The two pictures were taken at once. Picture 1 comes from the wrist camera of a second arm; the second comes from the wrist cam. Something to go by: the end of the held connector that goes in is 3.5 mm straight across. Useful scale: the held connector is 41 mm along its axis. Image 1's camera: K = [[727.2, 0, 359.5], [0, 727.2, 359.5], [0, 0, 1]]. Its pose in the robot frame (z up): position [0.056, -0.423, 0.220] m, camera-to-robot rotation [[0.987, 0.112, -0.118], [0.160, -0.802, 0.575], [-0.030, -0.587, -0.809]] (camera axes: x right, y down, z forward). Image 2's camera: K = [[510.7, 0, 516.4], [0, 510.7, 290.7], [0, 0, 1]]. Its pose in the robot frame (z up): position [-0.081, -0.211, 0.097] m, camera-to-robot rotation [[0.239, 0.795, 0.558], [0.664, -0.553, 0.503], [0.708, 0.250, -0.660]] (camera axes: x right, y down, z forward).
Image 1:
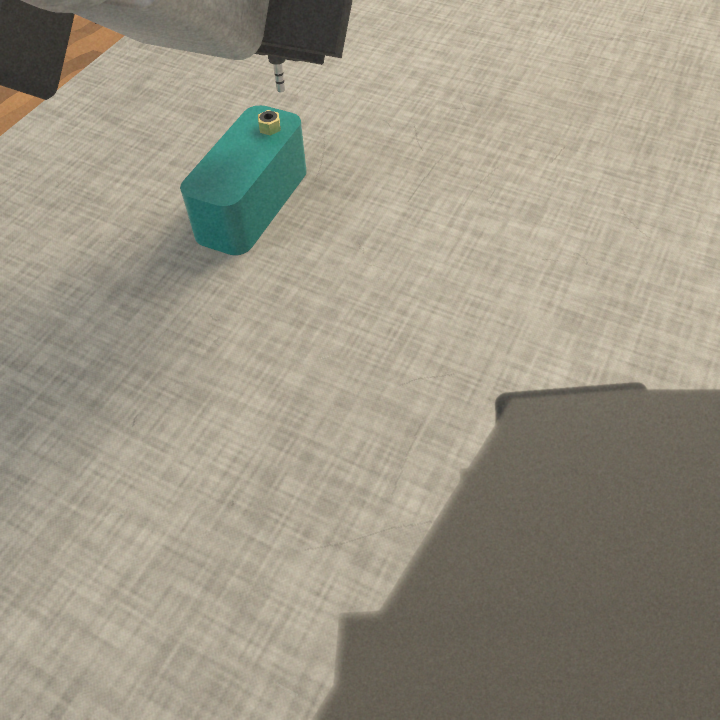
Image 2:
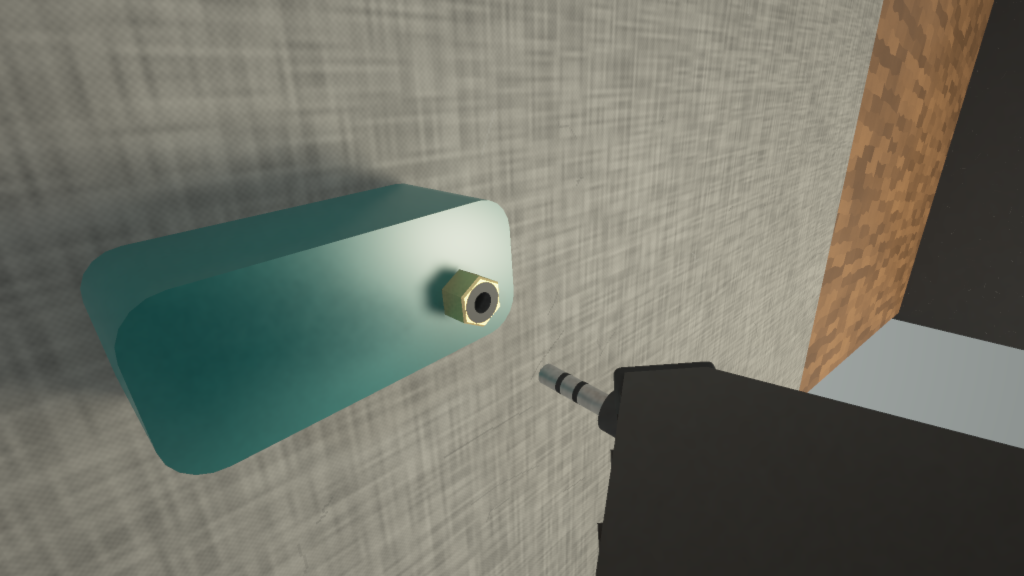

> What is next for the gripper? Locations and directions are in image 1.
Tilt the held connector's rear end 2° farther from the camera, pivoting on its tip. Shift the held connector 6.7 mm left and 4.9 mm farther from the camera. Then slide it straight in.
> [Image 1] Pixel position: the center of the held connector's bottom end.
(281, 90)
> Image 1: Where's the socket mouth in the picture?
(268, 116)
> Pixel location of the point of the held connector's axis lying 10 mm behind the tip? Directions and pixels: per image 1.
(278, 68)
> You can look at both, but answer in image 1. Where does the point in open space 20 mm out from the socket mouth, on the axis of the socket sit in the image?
(261, 73)
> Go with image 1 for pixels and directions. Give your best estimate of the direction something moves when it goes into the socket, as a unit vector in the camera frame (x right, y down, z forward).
[0.03, 0.59, 0.81]
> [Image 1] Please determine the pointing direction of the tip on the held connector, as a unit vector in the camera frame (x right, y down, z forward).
[0.02, 0.55, 0.83]
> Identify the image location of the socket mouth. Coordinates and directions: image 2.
(482, 302)
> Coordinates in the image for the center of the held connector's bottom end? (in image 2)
(543, 372)
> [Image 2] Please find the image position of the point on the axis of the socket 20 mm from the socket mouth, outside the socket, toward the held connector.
(569, 337)
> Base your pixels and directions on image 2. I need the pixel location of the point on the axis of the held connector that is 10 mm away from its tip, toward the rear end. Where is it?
(590, 397)
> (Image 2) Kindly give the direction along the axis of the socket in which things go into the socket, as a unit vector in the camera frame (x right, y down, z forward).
[-0.71, -0.25, 0.66]
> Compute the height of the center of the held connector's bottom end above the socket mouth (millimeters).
14.7 mm
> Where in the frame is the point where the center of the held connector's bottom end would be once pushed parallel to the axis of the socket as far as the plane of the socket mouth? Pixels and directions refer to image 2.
(484, 344)
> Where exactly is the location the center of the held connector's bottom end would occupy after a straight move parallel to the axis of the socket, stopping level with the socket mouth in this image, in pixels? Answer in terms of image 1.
(285, 121)
